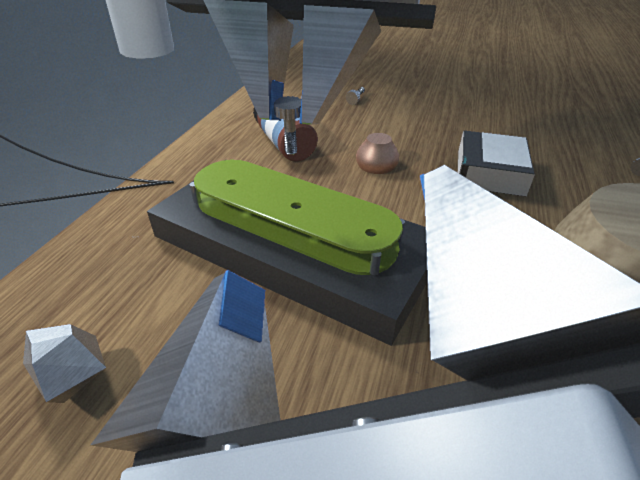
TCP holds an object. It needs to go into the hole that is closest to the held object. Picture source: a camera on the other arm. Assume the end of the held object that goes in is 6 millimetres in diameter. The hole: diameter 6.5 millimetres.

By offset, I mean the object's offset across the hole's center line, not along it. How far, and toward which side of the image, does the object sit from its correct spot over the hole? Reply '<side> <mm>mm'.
left 2mm
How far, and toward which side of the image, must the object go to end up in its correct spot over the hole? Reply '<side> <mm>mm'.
right 2mm
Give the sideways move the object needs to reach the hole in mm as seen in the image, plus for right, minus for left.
+2 mm
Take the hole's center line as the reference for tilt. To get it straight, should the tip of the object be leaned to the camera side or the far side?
Lean it 3° to the camera side.
